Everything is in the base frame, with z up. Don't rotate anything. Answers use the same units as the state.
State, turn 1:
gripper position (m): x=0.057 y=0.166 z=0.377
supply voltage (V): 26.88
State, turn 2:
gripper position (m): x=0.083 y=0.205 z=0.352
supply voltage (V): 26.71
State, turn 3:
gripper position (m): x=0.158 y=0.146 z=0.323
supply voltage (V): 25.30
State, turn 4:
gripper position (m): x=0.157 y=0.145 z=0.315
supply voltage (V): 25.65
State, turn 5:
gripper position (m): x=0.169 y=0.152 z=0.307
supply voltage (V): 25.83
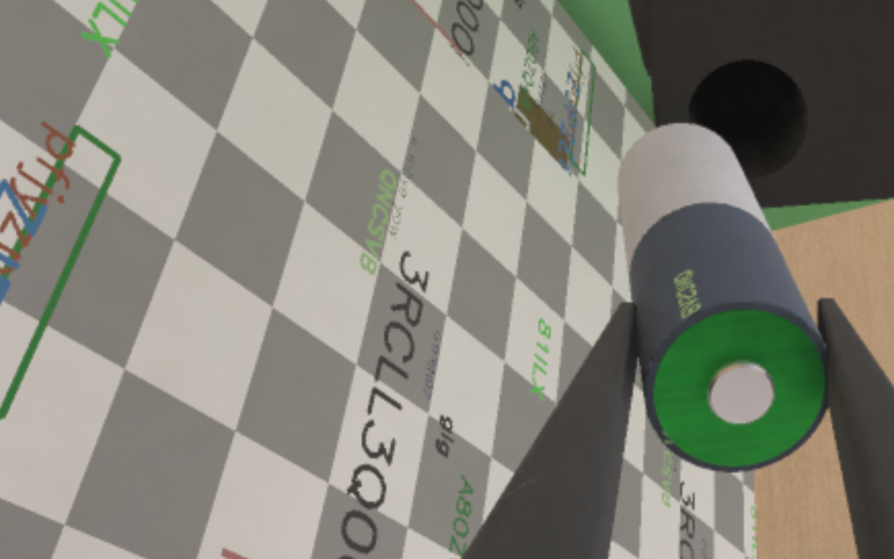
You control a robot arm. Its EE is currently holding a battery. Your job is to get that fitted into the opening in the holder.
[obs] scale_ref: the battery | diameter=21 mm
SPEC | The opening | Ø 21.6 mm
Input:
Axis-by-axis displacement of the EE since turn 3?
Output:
x=0.011 y=0.006 z=-0.016
